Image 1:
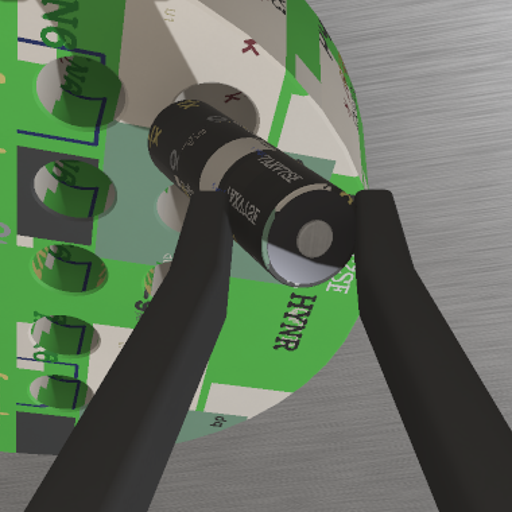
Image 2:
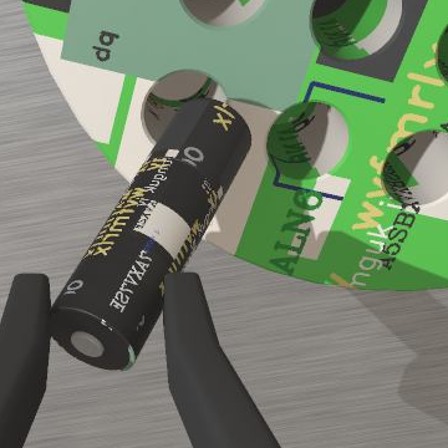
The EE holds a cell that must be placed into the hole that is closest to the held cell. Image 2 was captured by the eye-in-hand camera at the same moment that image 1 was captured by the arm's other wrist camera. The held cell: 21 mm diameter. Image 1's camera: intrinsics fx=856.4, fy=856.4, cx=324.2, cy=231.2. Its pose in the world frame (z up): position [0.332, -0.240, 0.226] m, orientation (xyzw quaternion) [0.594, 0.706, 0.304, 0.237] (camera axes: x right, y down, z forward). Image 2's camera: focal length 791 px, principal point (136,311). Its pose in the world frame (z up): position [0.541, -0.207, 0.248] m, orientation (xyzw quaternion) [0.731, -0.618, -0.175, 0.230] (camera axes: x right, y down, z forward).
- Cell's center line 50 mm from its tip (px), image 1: (269,203)
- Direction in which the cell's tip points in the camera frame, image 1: [-0.47, -0.35, 0.81]
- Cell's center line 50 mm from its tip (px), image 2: (129,272)
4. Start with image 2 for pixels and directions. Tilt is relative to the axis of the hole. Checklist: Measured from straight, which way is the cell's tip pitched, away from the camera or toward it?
The tip is pitched 13° toward the camera.
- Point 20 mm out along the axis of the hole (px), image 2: (192,143)
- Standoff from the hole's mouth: 10 mm
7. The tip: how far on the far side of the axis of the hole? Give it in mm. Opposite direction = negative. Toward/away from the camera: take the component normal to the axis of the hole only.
3
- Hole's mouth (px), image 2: (186,114)
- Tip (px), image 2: (213,131)
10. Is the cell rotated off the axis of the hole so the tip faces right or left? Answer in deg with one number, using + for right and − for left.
31
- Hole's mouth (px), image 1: (214,119)
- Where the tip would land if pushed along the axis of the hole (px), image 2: (209,118)
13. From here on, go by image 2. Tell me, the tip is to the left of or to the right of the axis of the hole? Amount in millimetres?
Right, 6 mm
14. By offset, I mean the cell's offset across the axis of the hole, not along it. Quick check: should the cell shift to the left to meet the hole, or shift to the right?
It should shift to the left.
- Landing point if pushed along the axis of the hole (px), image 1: (190,116)
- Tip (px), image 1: (187,139)
